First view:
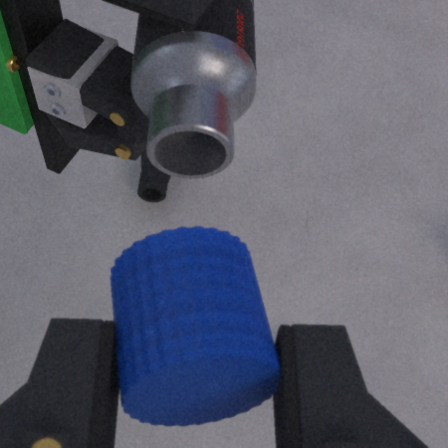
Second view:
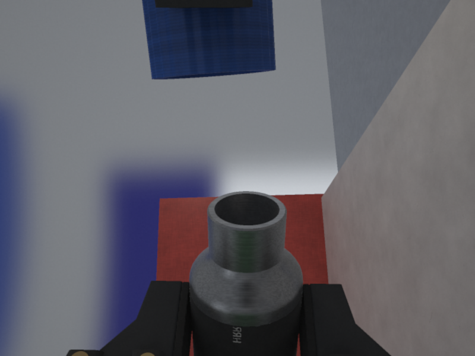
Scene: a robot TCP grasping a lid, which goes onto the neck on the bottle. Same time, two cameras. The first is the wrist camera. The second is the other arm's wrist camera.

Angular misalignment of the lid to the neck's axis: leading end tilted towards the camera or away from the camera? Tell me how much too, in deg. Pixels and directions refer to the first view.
away, 5°
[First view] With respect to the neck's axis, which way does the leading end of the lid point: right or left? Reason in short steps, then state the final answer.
Leading end at (180, 269)
20 mm back along its center line: (200, 379)
If it were straight, that would be at (175, 384)
The difference has a component of 24.7 px right
At about 6.47 px/mm, that's 24.7 / 6.47 = 3.8 mm
Its tail end leans asin(3.8 / 20) = 11° that way, so its leading end points left
Answer: left
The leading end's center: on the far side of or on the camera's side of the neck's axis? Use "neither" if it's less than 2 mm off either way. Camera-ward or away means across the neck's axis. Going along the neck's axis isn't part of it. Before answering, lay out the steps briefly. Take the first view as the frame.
The first view: leading end at (180, 269), neck at (190, 154)
The second view: leading end at (214, 74), neck at (246, 208)
Let g be the gap along the axis, d the offset away from the first view's camera, and s the offset to the right in the first view
s ≈ -0.7 mm
In the first view it looks 20.1 mm out along the axis: 0.79 g + 0.61 d = 20.1
In the second view it looks -7.0 mm across the axis (right is positive): 1.0 d + 0.03 s = -7.0
Solving: g = 30.8 mm, d = -7.0 mm
Answer: camera's side
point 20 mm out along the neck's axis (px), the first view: (186, 235)
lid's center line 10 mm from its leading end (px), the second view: (209, 22)
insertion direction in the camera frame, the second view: [-0.01, 0.91, 0.42]
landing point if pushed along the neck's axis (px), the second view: (217, 208)
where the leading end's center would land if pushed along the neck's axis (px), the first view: (187, 133)
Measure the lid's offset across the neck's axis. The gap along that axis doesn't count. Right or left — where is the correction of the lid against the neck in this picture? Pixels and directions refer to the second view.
Right
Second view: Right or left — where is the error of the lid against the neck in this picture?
Left
